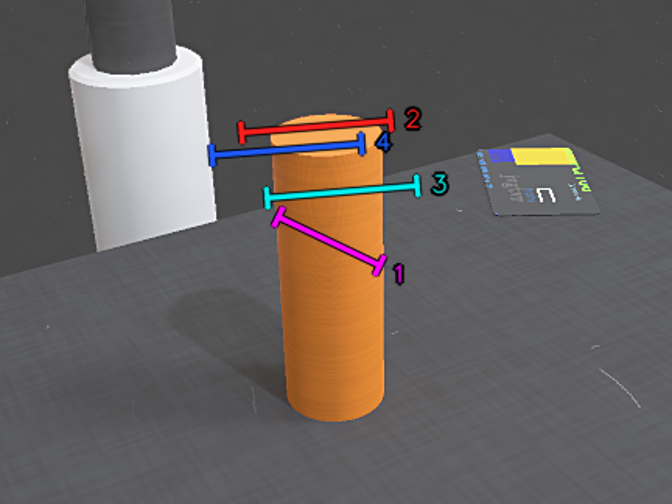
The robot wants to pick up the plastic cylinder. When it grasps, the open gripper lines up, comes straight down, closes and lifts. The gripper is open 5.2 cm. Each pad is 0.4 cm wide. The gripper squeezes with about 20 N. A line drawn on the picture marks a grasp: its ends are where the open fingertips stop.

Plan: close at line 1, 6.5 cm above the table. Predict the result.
It's held firmly, and lifts cleanly.
